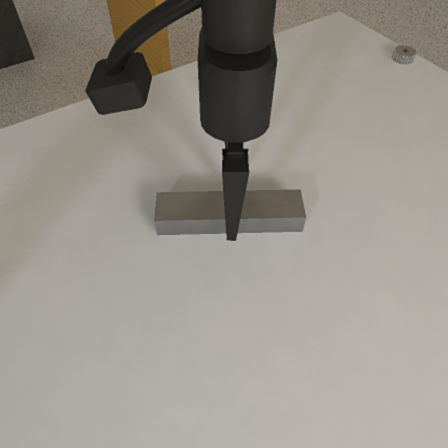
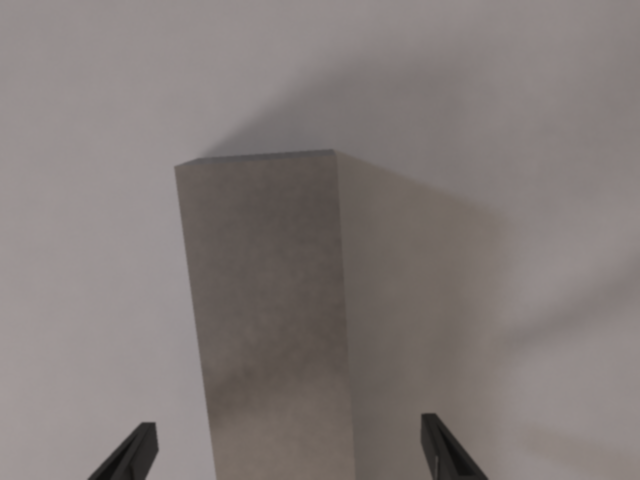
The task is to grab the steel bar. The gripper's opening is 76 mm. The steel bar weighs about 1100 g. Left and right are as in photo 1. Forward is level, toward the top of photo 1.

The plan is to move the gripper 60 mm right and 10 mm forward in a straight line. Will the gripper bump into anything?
No
